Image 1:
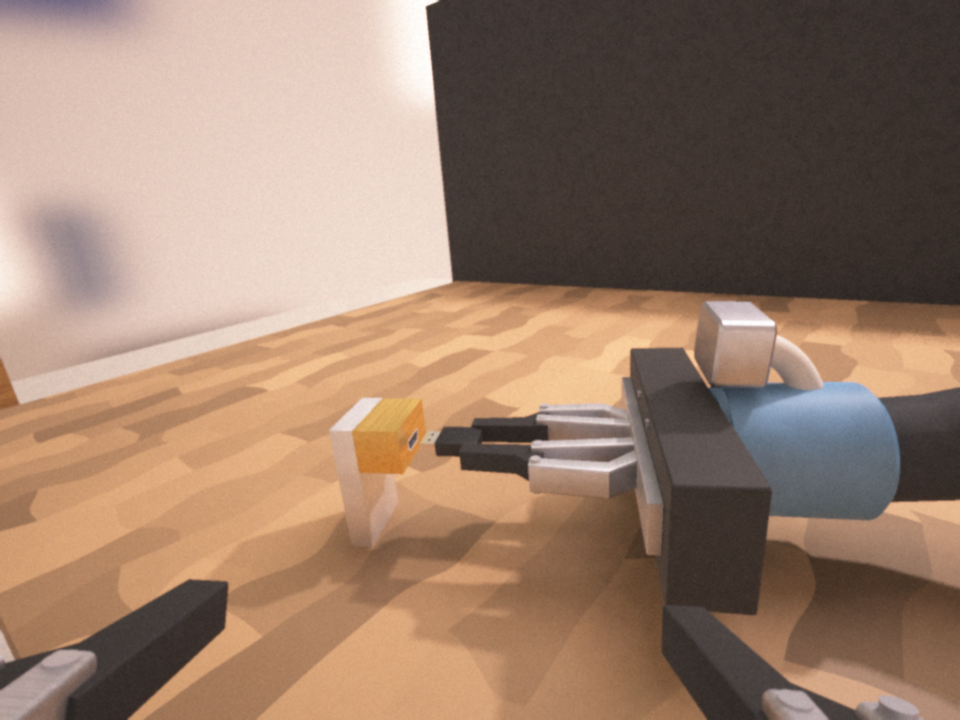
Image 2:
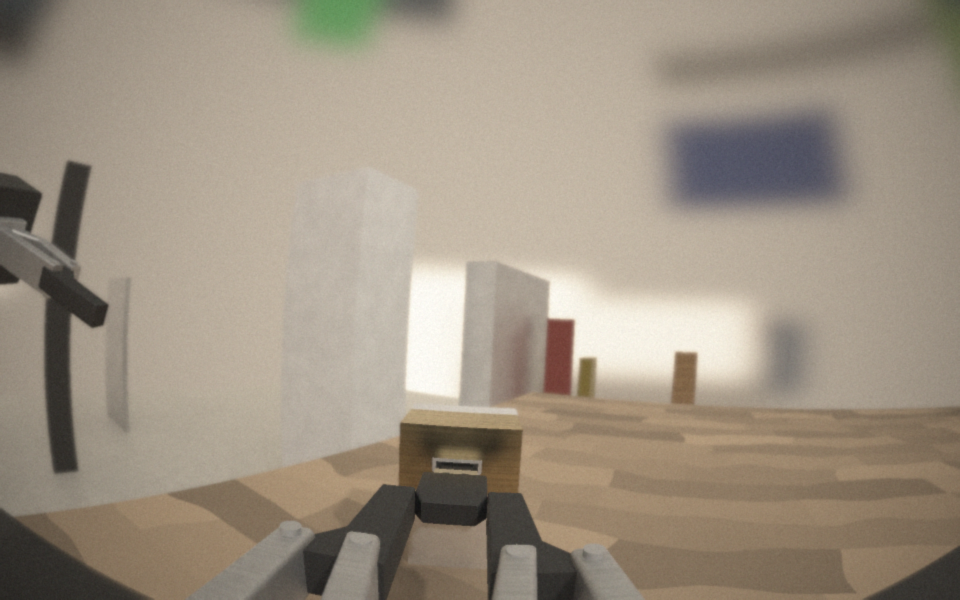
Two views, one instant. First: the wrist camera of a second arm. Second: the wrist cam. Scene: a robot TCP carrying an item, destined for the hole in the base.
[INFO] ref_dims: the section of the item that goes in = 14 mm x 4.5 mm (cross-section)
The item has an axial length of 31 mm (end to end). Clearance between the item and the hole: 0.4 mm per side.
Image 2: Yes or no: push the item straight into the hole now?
Yes. It's lined up and straight, so push it straight in.
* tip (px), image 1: x=423, y=440
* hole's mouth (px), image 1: x=413, y=440
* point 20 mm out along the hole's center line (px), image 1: x=448, y=440
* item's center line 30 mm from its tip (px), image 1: x=477, y=441
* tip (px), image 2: x=456, y=475
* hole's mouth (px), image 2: x=456, y=469
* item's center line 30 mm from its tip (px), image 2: x=449, y=512
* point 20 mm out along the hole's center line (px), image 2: x=453, y=490
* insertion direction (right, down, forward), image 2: [0.00, 0.06, 1.00]
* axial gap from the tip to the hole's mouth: 6 mm
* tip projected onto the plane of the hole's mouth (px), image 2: x=457, y=469
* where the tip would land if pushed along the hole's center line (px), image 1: x=413, y=440

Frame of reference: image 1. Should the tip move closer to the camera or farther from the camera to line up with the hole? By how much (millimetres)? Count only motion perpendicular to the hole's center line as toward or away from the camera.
0 mm
